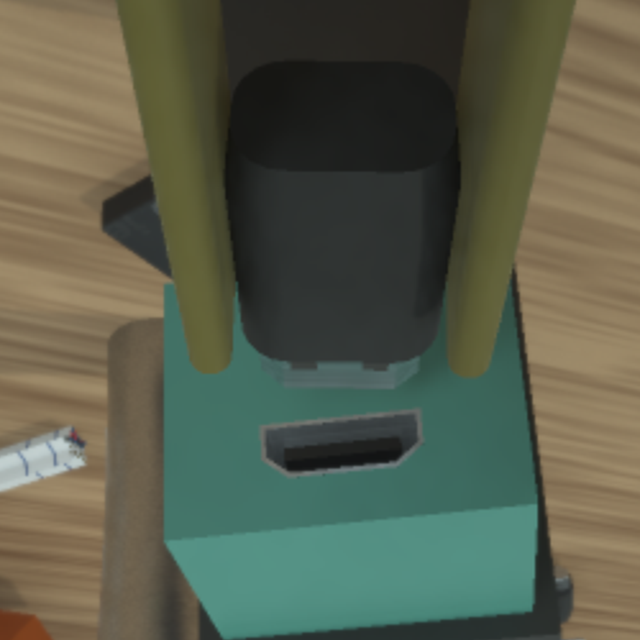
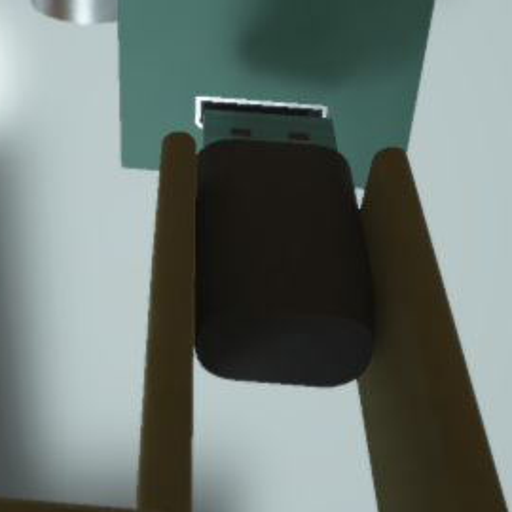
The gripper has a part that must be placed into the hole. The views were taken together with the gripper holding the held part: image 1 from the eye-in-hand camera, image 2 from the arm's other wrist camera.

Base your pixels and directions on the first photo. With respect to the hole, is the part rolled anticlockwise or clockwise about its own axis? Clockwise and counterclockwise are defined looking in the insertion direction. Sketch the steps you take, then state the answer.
Across its tip, its midline runs from (261, 366) to (417, 368)
Matched to the hole, that would run from (261, 370) to (417, 363)
So it's rolled about 4° clockwise
So: Clockwise

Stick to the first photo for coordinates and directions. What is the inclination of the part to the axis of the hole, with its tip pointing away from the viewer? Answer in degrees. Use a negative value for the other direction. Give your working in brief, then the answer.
If it were straight, the part would be seen about 32° from end-on
It's seen about 29° from end-on
Its tail end leans 32 - 29 = 3° toward the viewer, so its tip points away from the viewer
So: +3

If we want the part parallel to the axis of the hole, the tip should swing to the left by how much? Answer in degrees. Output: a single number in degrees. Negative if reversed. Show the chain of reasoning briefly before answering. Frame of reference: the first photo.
Tip at (339, 367)
30 mm back along its center line: (342, 149)
If it were straight, that would be at (287, 135)
The difference has a component of 50.7 px to the right
At about 14.72 px/mm, that's 50.7 / 14.72 = 3.4 mm
Its tail end leans asin(3.4 / 30) = 7° that way, so its tip points to the left
So: -7

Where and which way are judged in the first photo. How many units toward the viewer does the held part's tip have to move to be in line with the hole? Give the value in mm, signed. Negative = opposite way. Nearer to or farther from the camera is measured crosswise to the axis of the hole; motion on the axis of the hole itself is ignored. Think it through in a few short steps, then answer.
The first photo: tip at (339, 367), hole at (341, 444)
The second photo: tip at (264, 129), hole at (259, 122)
Let g be the gap along the axis, d the offset away from the first photo's camera, and s the offset to the right in the first photo
s ≈ 1.5 mm
In the first photo it looks 6.7 mm out along the axis: 0.48 g + 0.87 d - 0.01 s = 6.7
In the second photo it looks 0.7 mm out along the axis: 0.5 g - 0.85 d - 0.19 s = 0.7
Solving: g = 7.8 mm, d = 3.4 mm
So: +3.4

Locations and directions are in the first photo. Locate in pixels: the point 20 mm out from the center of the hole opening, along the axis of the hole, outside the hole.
(311, 326)

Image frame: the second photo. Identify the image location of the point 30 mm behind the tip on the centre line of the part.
(281, 320)

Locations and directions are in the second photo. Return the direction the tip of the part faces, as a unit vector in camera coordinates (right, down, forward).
[0.07, -0.63, 0.77]

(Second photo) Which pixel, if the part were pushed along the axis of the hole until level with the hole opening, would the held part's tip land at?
(269, 96)

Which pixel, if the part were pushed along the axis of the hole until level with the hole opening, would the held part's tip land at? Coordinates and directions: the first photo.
(349, 410)
